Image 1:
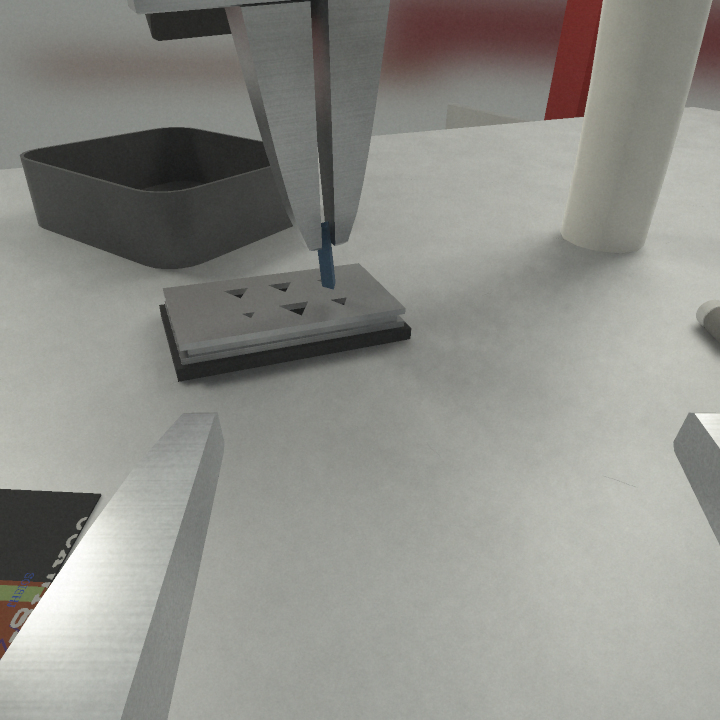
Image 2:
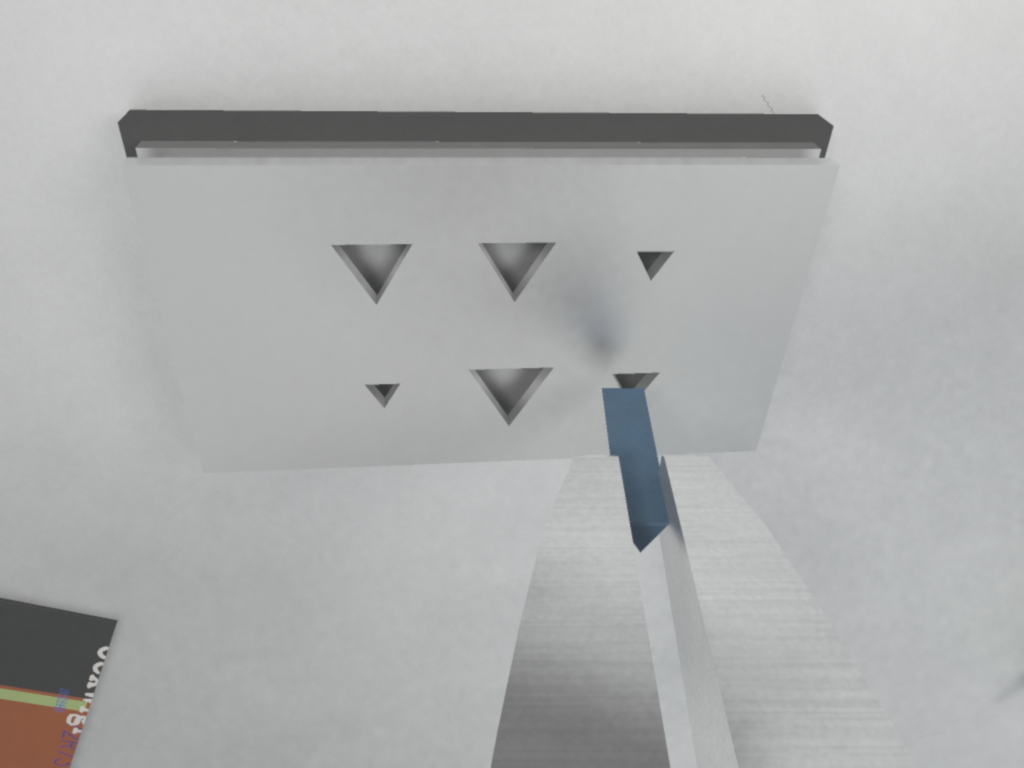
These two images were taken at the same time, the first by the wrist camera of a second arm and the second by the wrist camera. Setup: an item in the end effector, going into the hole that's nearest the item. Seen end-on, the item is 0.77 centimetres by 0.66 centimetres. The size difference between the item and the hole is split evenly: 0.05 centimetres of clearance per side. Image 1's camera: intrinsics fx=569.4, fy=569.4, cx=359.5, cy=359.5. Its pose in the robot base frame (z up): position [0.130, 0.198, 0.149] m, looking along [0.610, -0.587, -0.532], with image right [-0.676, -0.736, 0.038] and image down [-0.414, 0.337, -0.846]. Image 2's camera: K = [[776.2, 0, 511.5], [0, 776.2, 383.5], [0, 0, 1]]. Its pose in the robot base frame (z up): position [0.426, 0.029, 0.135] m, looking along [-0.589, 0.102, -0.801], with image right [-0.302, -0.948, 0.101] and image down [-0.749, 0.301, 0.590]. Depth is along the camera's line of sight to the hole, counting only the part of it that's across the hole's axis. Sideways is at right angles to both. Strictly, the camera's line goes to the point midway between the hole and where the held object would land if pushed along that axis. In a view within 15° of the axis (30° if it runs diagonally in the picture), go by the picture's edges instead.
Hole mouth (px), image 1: x=340, y=300
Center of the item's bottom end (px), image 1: x=330, y=286
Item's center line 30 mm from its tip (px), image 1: x=324, y=231
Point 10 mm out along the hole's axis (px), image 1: x=340, y=283
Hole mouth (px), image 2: x=634, y=384
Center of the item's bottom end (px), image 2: x=621, y=396
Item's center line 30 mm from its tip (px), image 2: x=640, y=515
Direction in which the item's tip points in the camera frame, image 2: [0.02, -0.59, 0.81]
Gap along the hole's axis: 7.4 mm
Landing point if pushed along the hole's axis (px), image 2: x=613, y=373
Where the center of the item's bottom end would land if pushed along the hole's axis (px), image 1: x=330, y=299
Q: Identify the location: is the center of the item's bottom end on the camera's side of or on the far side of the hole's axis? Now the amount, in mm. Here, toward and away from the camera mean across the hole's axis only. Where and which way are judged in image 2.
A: Camera's side, 4.3 mm
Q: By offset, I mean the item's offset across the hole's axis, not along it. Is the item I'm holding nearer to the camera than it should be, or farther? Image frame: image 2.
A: It's nearer than it should be.
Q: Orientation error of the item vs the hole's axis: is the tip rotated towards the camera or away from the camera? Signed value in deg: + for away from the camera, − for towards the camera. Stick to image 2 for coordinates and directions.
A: +2.8
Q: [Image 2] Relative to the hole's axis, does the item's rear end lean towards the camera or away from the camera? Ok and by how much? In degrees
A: Towards, 2.8 degrees
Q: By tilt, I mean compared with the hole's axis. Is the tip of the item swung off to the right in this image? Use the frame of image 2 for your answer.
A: Yes.
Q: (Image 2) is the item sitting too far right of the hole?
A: no
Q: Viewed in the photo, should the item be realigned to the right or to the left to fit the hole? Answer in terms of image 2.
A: Right
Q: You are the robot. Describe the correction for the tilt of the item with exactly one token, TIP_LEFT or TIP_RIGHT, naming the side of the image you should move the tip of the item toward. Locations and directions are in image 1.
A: TIP_LEFT
